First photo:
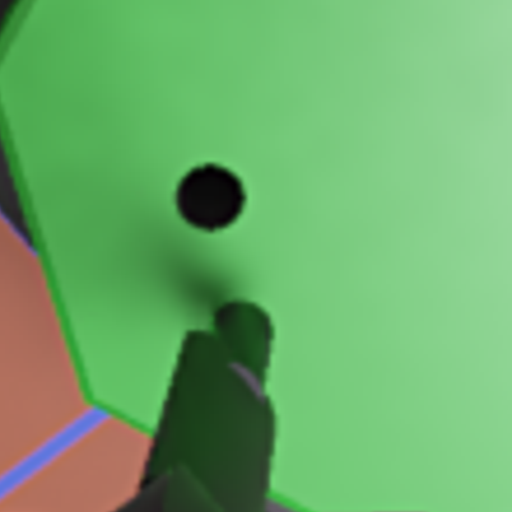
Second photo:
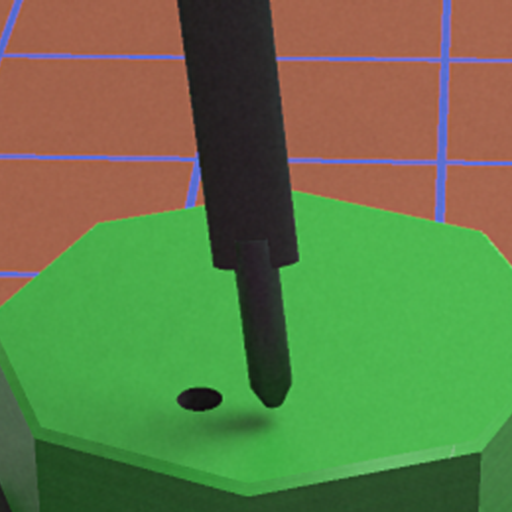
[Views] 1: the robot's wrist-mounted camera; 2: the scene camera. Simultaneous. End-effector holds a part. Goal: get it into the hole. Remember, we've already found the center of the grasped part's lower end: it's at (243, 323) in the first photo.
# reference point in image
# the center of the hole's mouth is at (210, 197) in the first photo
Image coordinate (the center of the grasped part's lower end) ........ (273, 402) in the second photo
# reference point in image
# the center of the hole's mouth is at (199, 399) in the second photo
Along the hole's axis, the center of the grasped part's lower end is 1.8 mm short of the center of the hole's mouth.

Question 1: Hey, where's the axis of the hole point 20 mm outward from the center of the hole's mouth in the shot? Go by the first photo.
(209, 293)
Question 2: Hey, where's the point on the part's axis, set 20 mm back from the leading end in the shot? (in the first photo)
(224, 410)
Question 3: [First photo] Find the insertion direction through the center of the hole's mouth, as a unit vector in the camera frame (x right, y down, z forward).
[0.02, -0.13, 0.99]
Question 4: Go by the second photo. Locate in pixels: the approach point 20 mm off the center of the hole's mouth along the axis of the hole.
(193, 206)
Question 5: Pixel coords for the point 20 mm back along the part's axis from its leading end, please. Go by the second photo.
(249, 207)
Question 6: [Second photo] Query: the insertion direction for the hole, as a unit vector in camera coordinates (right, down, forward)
[0.04, 0.81, 0.58]
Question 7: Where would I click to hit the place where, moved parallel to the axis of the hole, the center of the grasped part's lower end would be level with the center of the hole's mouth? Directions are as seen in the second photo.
(273, 419)
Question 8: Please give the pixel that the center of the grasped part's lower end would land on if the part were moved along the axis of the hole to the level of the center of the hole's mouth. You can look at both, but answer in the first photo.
(242, 315)
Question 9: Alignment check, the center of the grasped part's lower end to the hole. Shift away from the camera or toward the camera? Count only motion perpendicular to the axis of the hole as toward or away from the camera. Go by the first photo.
Toward
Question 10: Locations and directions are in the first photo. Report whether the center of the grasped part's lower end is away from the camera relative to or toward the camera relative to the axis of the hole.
Away
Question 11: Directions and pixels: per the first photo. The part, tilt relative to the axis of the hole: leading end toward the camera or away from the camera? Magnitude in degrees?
4° away
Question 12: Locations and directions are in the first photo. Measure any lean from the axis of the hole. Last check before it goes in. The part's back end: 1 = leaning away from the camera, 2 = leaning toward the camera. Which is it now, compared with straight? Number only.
2
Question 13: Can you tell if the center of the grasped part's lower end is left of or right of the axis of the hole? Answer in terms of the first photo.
Right
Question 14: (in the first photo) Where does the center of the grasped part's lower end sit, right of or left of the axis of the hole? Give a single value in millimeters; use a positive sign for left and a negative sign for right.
-1.9
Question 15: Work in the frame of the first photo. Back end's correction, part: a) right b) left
a
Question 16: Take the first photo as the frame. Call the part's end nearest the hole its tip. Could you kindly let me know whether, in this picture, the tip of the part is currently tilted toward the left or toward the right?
The tip is tilted toward the right.
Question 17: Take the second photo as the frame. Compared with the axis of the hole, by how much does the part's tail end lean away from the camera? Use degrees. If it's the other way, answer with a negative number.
0
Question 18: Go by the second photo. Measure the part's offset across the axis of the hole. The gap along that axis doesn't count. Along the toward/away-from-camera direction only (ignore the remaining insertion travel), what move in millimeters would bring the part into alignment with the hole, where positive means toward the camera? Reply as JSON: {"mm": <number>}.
{"mm": -3.8}
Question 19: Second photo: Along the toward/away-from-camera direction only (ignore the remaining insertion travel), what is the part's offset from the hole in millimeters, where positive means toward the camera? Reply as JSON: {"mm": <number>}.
{"mm": 3.8}
